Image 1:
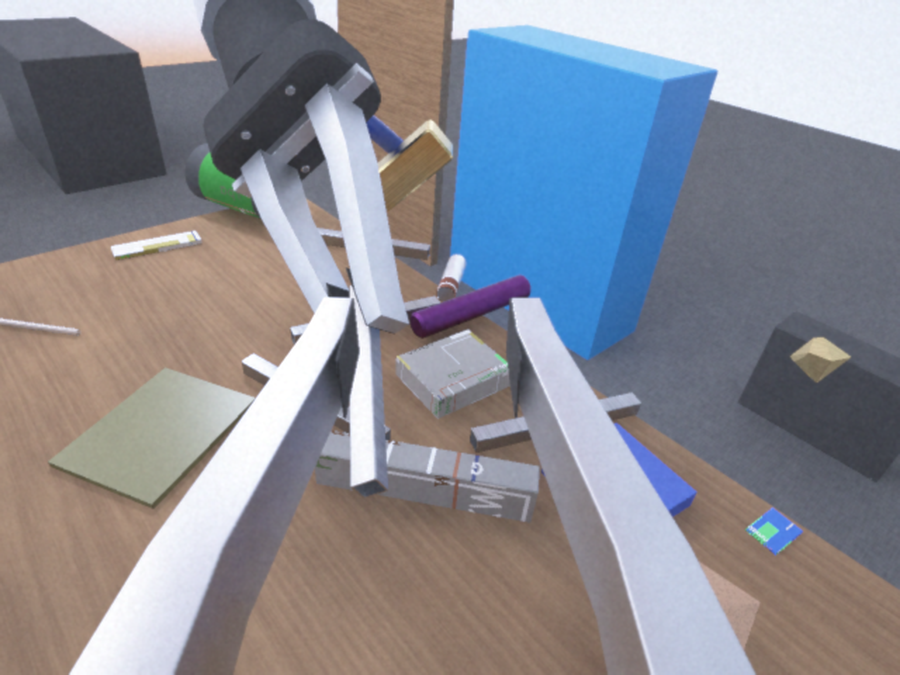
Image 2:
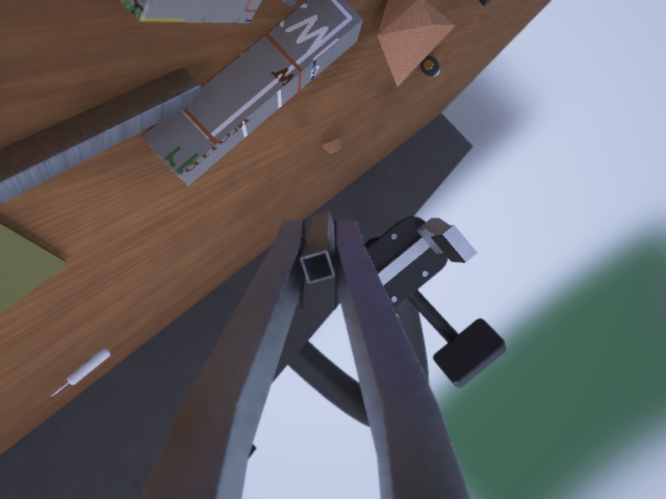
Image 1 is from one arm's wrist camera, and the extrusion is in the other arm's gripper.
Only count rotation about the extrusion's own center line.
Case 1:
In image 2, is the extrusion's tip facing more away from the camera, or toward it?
away

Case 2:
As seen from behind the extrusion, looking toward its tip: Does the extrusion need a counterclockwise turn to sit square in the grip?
no

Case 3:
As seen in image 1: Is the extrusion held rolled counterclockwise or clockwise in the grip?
clockwise

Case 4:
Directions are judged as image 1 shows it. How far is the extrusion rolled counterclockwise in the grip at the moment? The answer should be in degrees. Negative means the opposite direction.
-16.8

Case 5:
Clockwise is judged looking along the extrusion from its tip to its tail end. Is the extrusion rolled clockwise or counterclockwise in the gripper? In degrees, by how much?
clockwise, 16.8°
